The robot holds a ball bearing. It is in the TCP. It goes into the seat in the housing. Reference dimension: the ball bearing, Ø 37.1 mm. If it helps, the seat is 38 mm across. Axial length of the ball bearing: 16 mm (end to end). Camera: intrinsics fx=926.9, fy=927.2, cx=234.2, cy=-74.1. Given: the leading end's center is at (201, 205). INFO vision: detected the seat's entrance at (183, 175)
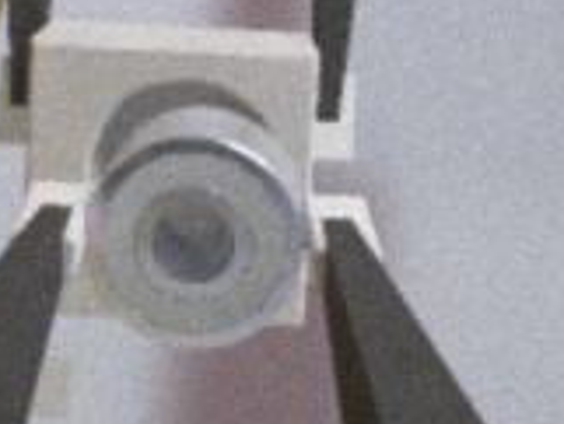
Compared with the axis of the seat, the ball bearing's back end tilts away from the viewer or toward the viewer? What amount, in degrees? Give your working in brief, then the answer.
If it were straight, the ball bearing would be seen about 19° from end-on
It's seen about 23° from end-on
Its back end leans 23 - 19 = 4° away from the viewer, so its leading end points toward the viewer
Answer: Away, 4 degrees
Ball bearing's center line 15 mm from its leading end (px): (193, 241)
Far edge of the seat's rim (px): (176, 268)
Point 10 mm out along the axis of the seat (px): (181, 191)
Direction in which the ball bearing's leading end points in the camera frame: [0.06, -0.10, 0.99]
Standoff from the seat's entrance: 17.1 mm
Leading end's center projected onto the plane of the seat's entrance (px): (202, 177)
